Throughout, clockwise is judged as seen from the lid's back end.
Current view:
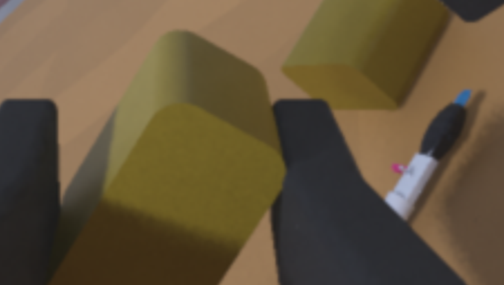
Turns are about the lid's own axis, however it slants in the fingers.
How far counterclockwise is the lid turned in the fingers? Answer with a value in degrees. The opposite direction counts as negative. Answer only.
-30.5
